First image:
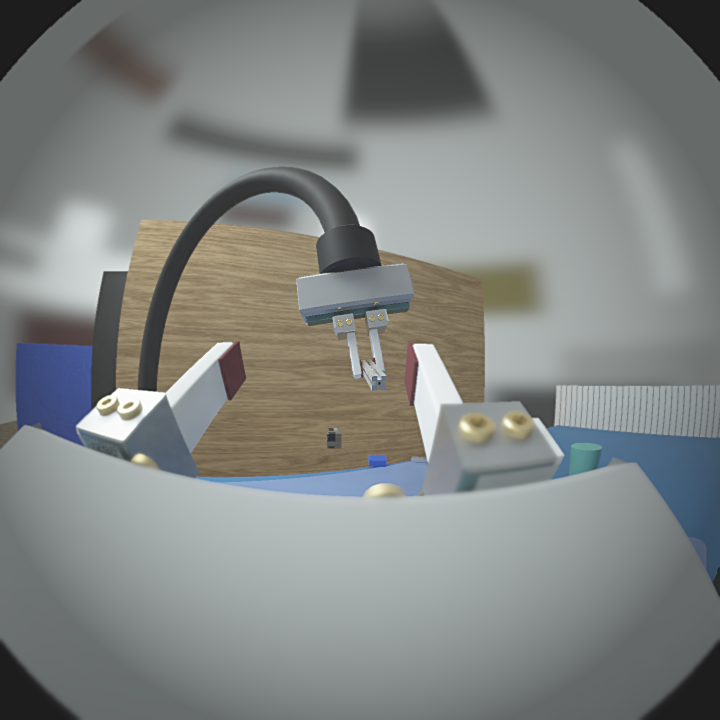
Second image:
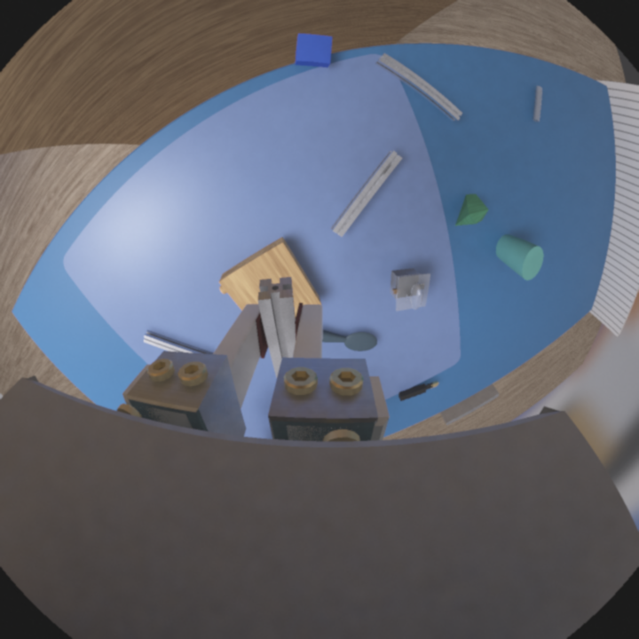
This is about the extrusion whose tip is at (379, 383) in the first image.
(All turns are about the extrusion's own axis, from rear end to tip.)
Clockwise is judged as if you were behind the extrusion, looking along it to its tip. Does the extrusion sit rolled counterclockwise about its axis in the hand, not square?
Yes
